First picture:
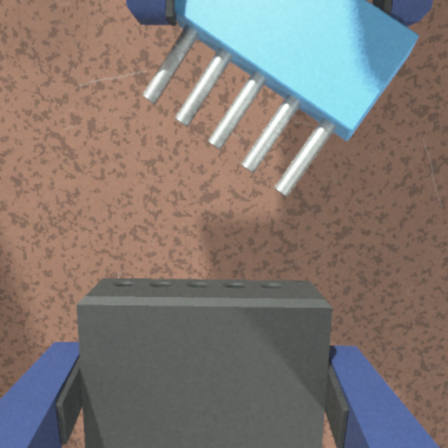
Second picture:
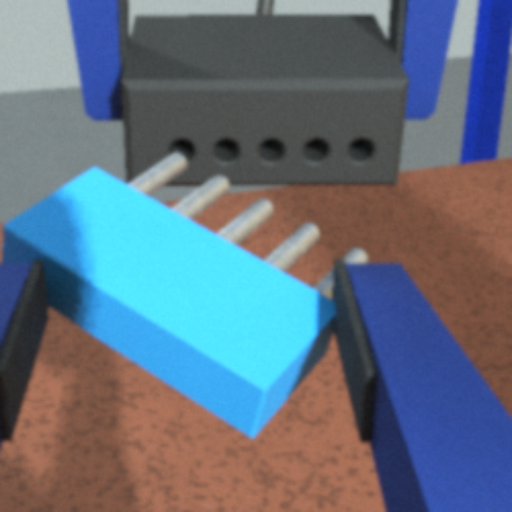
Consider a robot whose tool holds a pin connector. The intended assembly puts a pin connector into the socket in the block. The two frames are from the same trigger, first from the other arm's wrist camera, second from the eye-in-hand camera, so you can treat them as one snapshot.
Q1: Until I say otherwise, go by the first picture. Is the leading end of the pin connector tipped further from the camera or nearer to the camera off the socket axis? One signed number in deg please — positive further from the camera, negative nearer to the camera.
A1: -3
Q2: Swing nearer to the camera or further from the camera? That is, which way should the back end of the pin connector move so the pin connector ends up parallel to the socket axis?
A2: nearer
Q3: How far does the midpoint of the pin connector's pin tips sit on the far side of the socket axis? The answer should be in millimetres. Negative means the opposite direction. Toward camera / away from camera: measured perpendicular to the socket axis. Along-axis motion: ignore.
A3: -4
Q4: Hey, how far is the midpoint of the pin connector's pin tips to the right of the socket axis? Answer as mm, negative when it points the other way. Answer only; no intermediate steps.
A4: +3
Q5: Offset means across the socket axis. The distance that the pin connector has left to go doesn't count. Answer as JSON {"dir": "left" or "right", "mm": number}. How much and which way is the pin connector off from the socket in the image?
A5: {"dir": "right", "mm": 3}
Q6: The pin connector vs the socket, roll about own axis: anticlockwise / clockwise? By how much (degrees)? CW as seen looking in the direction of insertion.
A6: 12 deg clockwise
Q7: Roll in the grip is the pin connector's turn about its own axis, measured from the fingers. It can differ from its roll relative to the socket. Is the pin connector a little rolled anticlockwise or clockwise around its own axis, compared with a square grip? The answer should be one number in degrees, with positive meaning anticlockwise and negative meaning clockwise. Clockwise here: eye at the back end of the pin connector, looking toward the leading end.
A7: -11
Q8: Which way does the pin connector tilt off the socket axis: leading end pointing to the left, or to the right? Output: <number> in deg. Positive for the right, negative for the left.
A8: -34
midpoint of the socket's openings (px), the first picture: (198, 284)
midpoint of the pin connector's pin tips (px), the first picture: (213, 145)
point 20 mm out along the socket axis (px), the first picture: (199, 190)
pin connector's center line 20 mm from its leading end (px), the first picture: (274, 54)
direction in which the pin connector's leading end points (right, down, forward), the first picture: [-0.57, 0.80, 0.19]
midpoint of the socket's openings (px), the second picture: (271, 151)
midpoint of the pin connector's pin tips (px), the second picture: (264, 207)
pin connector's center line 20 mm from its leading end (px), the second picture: (188, 272)
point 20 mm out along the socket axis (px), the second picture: (279, 203)
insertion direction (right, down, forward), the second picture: [0.01, -0.49, 0.87]
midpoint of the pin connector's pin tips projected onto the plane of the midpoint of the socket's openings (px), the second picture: (255, 131)
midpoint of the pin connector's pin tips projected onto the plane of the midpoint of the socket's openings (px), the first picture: (212, 289)
